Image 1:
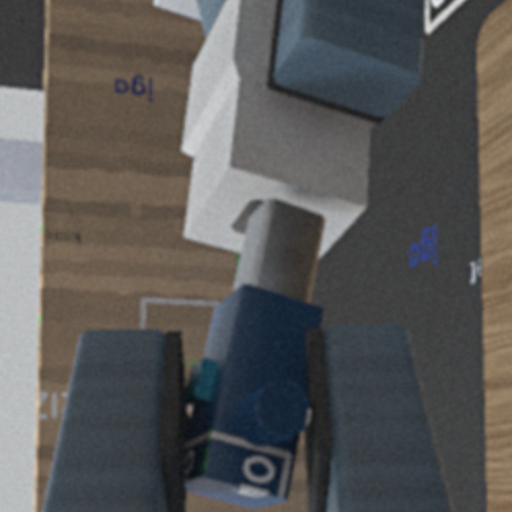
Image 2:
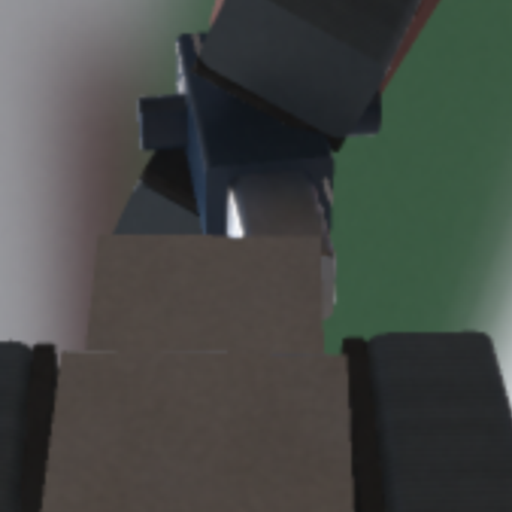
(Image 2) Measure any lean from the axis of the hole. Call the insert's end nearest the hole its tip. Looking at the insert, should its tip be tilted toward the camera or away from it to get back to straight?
away

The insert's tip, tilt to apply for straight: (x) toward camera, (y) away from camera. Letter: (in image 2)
y

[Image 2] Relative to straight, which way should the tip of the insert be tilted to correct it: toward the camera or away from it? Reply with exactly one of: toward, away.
away

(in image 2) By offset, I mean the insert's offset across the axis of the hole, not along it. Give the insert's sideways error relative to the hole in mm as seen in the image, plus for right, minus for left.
+6.7 mm

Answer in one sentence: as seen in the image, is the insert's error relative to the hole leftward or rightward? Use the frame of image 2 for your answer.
Its error is rightward.

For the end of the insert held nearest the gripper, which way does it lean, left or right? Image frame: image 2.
left

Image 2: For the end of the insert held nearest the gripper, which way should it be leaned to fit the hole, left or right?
right
